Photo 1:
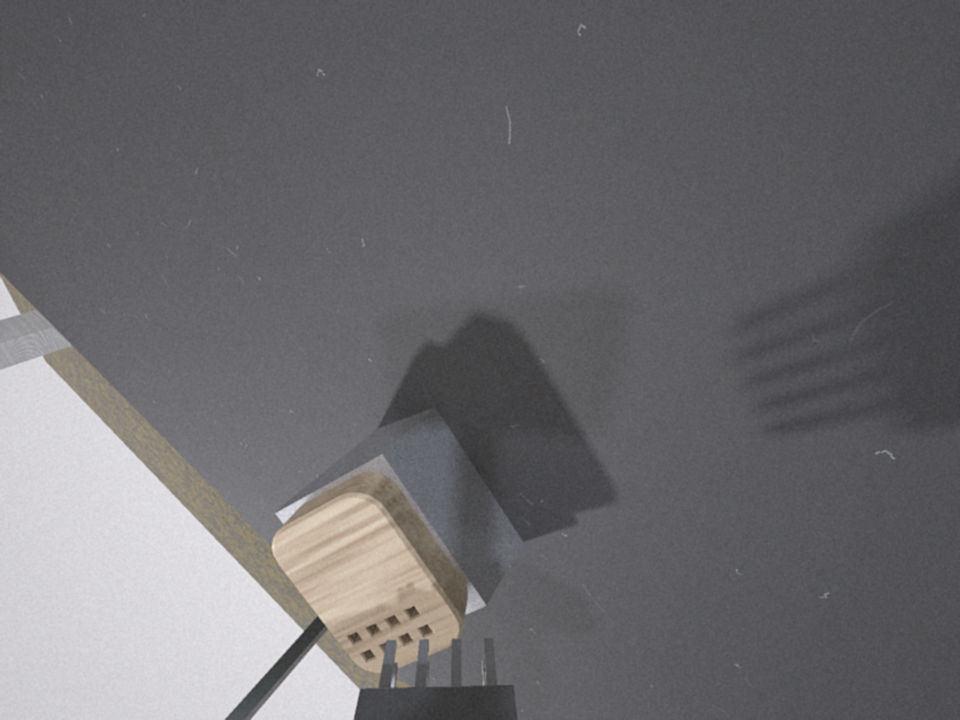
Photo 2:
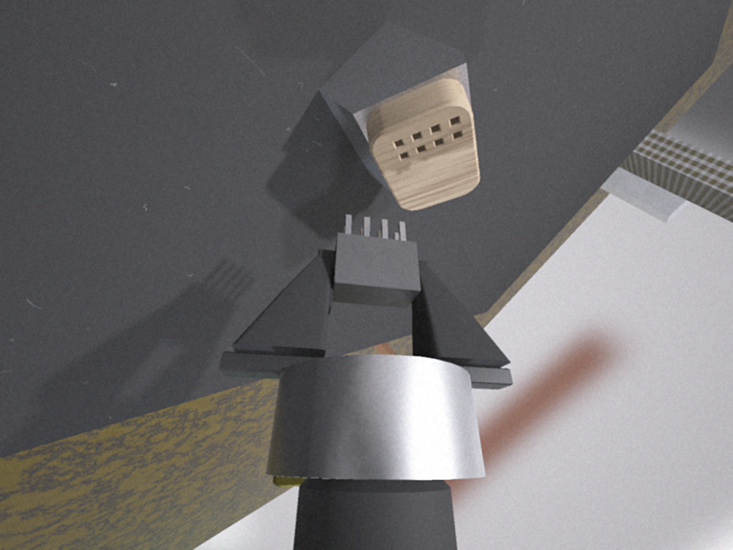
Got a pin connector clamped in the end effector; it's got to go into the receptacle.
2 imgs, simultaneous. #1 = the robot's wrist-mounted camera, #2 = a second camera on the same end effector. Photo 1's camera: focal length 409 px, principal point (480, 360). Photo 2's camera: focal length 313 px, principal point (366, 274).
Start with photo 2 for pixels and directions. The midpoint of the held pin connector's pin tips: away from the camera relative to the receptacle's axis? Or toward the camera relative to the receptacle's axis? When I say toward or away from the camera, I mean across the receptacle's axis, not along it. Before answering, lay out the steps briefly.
Photo 2: leading end at (373, 225), receptacle at (428, 140)
Photo 1: leading end at (440, 653), receptacle at (389, 634)
Let g be the gap along the axis, d the offset away from photo 2's camera, and s the offset to the right in photo 2
s ≈ -30.8 mm
In photo 2 it looks 26.3 mm out along the axis: 0.72 g + 0.69 d + 0.1 s = 26.3
In photo 1 it looks 0.0 mm out along the axis: 0.76 g - 0.49 d + 0.42 s = 0.0
Solving: g = 26.6 mm, d = 14.8 mm
Answer: Away

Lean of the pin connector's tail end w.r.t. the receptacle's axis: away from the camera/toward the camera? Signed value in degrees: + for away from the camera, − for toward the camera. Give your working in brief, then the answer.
If it were straight, the pin connector would be seen about 58° from end-on
It's seen about 50° from end-on
Its tail end leans 58 - 50 = 8° toward the camera, so its leading end points away from the camera
Answer: -8

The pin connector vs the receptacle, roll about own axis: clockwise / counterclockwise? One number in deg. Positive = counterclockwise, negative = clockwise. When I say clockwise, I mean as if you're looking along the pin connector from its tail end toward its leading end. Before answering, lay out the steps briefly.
Across its leading end, its midline runs from (344, 222) to (401, 229)
Matched to the receptacle, that would run from (347, 232) to (401, 218)
So it's rolled about 34° clockwise
Answer: -34
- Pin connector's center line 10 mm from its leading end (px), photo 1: (438, 697)
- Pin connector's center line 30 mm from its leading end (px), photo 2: (373, 283)
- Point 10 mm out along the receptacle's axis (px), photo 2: (432, 157)
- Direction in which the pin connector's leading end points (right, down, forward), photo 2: [0.01, -0.86, 0.51]
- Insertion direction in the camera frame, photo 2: [-0.12, -0.91, 0.40]
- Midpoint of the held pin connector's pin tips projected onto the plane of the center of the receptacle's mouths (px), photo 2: (366, 179)
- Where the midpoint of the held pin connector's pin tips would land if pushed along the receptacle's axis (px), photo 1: (456, 575)
